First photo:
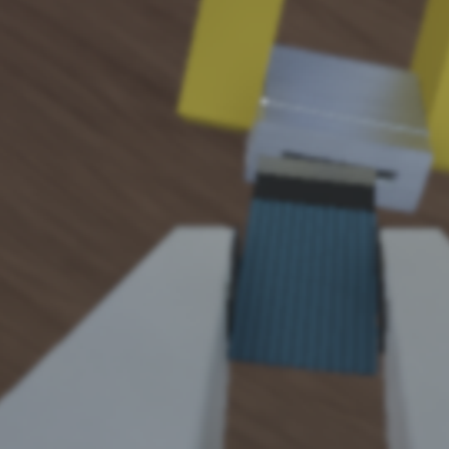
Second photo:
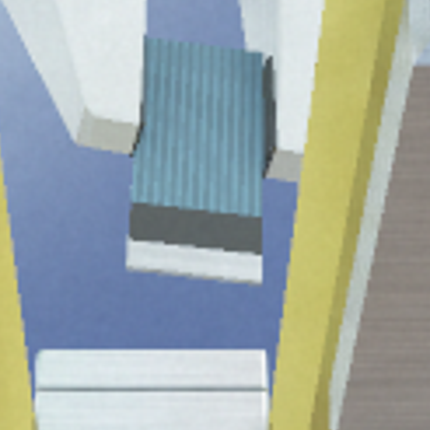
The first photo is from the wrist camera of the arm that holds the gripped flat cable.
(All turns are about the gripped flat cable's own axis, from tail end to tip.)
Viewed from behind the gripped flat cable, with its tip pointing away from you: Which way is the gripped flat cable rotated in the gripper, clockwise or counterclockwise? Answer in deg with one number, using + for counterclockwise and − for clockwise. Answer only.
-6.0
